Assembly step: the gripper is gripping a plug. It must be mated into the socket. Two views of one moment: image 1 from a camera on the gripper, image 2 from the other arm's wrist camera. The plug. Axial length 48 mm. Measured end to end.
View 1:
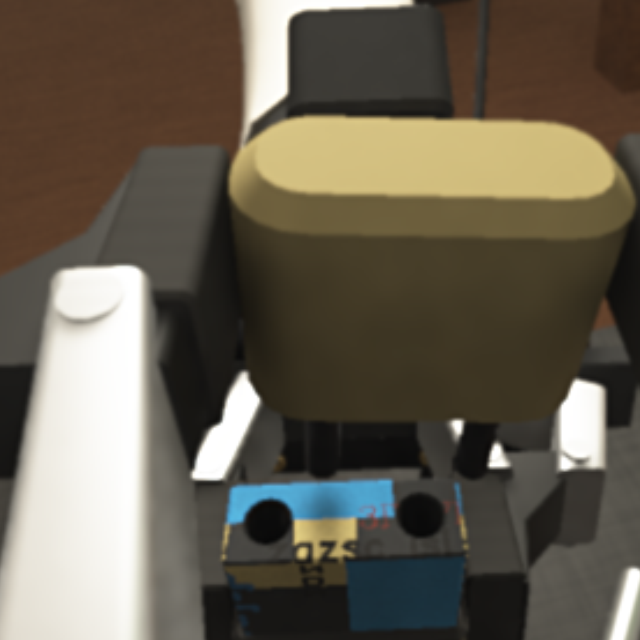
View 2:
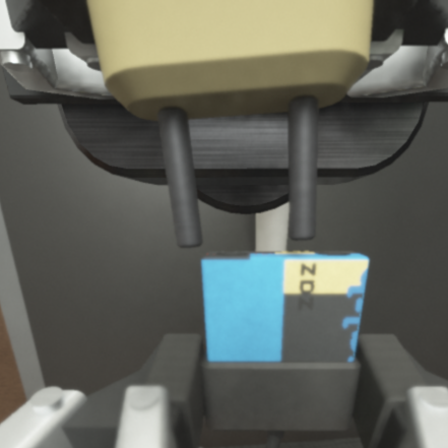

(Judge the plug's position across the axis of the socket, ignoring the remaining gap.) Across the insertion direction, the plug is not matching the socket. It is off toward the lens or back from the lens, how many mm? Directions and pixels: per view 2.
Toward the lens, 5.7 mm.

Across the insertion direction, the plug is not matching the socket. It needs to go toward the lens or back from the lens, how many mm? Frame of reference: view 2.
Back from the lens, 5.7 mm.

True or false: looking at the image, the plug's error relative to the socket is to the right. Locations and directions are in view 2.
False

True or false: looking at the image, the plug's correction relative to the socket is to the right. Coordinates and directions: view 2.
True

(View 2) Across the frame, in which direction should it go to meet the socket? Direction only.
right

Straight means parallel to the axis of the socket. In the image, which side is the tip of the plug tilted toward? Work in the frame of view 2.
Right

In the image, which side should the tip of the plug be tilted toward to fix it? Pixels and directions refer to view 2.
Left

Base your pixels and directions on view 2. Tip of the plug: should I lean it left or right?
Left.
